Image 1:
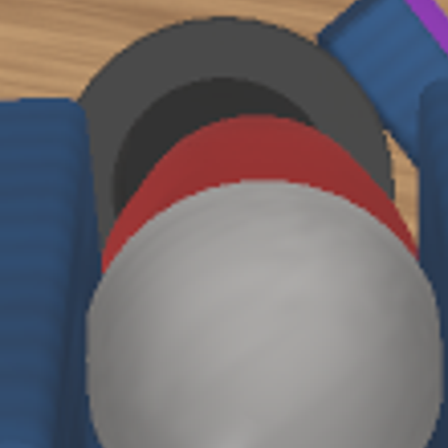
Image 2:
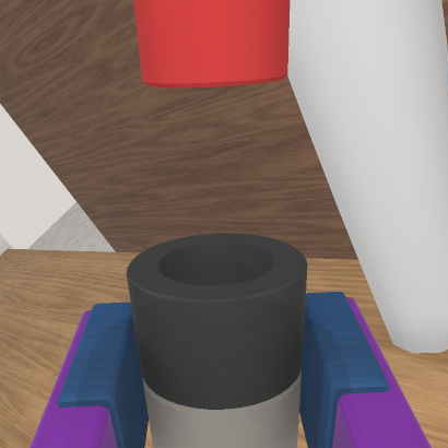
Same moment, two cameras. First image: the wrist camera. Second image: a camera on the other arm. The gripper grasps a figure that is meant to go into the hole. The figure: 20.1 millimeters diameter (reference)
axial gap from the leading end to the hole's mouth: 27 mm
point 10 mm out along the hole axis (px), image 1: [222, 201]
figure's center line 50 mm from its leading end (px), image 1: [263, 343]
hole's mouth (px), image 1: [223, 191]
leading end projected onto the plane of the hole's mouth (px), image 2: [222, 268]

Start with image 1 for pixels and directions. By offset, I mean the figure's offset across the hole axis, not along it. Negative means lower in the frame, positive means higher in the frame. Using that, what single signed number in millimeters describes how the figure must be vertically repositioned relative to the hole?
+2 mm

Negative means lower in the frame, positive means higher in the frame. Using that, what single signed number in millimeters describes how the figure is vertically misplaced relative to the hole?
-2 mm

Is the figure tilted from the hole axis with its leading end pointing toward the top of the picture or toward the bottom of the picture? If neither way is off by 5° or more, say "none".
none
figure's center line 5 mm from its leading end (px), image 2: [213, 37]
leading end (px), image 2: [215, 81]
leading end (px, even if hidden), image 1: [257, 245]
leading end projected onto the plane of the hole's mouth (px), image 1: [255, 213]
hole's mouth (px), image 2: [216, 261]

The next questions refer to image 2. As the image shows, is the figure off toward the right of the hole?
Yes

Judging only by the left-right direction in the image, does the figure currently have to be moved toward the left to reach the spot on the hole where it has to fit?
Yes

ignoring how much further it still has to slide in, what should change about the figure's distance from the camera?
make it farther

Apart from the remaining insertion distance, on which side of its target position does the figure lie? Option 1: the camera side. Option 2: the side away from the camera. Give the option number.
1
